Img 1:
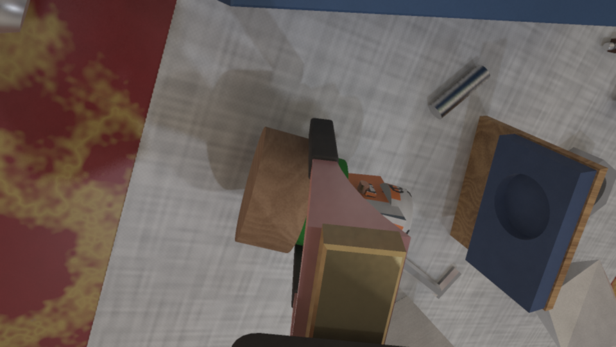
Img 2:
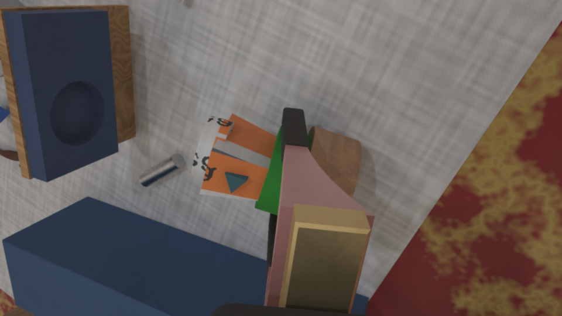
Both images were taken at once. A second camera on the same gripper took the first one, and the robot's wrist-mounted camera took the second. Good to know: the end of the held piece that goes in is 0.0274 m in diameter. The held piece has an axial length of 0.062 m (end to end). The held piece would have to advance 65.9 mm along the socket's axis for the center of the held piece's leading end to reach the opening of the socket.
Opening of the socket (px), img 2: (79,113)
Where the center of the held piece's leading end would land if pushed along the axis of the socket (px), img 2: (85,114)
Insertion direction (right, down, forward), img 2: [-0.91, -0.23, 0.35]

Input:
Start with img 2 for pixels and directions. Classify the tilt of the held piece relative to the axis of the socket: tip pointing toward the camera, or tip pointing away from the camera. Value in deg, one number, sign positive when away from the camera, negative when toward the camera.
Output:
-24

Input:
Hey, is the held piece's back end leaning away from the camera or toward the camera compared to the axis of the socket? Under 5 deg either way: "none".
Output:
Away
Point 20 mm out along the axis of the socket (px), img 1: (487,212)
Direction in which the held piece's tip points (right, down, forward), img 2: [-0.95, -0.31, -0.06]

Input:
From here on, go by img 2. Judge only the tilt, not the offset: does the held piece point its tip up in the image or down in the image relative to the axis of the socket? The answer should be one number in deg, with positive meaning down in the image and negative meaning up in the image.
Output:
-3

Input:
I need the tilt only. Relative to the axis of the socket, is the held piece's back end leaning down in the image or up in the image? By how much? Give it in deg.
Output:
Down, 3 deg

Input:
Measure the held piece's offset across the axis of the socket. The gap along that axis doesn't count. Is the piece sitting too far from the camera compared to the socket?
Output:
Yes
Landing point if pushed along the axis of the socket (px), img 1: (515,200)
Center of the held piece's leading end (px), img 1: (398,221)
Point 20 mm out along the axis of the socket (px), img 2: (112,122)
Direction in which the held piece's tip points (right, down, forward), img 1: [0.95, 0.25, 0.19]
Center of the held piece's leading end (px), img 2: (202,145)
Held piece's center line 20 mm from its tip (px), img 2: (247,160)
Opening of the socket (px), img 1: (520,206)
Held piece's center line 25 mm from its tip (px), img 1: (340,206)

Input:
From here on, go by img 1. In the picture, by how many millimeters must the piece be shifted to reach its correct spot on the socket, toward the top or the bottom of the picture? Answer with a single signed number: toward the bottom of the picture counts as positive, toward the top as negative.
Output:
+3.2 mm
